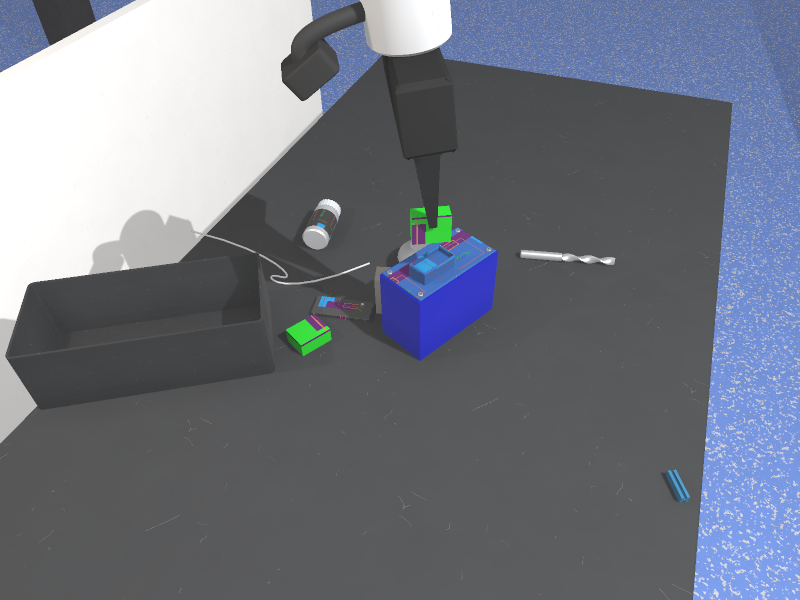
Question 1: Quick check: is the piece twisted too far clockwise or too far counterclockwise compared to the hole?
clockwise
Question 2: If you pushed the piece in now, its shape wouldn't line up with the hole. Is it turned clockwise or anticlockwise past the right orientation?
It's turned clockwise past it.
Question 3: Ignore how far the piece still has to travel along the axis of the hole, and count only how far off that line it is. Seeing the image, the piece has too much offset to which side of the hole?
The left
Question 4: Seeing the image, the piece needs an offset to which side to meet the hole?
The right
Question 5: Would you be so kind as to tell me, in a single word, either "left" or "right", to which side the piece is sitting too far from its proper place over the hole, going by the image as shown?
left
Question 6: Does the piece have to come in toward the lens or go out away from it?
out
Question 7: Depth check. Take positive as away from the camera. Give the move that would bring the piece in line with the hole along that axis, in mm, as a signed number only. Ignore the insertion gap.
+3
